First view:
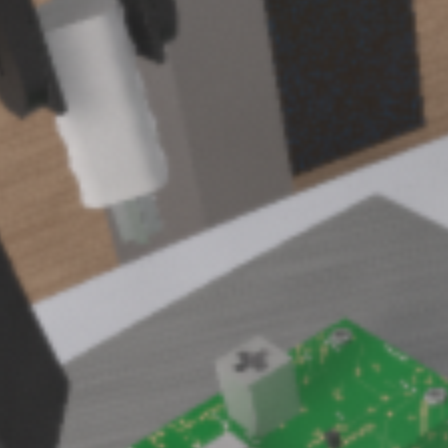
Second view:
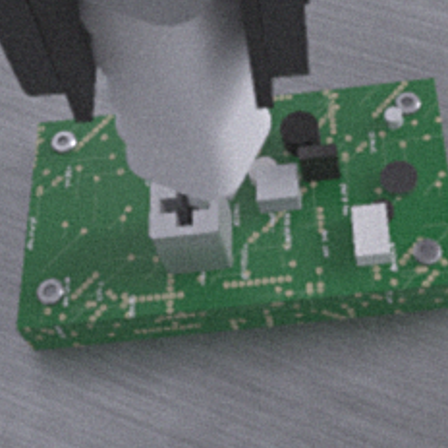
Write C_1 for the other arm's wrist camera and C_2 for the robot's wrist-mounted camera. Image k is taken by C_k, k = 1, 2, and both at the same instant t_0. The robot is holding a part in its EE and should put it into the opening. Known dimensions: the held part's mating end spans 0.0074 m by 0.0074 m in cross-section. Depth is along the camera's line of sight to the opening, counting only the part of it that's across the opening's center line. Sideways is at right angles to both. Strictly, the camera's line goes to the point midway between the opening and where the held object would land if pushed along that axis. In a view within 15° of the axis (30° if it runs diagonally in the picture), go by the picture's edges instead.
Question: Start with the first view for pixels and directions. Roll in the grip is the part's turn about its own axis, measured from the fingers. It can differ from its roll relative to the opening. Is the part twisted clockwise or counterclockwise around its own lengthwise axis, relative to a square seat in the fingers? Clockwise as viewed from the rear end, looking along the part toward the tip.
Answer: Clockwise

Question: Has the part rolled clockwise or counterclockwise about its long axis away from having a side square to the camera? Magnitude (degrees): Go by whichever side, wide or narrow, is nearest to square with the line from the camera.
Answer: Unclear from this view: somewhere between 31° clockwise and 9° counterclockwise. I'd look again from closer, or from another side.

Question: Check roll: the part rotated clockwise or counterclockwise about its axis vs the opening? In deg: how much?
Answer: 27° clockwise

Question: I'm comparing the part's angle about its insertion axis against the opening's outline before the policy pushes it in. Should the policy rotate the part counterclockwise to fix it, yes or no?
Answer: Yes.

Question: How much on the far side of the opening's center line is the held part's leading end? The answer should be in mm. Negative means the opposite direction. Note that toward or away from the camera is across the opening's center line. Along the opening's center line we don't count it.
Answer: 8.2

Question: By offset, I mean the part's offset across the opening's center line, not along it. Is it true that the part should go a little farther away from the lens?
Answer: No

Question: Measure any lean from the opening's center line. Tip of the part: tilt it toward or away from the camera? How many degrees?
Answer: Toward, 2°

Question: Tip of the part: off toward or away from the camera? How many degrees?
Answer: Away, 2°

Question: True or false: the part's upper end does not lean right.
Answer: true

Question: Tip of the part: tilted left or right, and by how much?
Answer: Right by 3°

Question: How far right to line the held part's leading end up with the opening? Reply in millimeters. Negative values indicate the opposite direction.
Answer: 14.1

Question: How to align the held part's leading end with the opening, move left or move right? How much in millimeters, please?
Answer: 14.1 mm right
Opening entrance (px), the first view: (252, 360)
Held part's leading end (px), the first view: (142, 233)
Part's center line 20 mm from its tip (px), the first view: (111, 137)
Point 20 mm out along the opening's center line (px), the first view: (233, 271)
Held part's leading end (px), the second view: (210, 185)
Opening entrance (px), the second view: (184, 203)
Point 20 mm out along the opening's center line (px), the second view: (156, 136)
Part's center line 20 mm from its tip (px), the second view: (190, 99)
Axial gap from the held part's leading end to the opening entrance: 27.3 mm
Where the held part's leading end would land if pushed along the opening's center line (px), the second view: (243, 276)
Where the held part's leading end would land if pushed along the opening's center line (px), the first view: (174, 354)
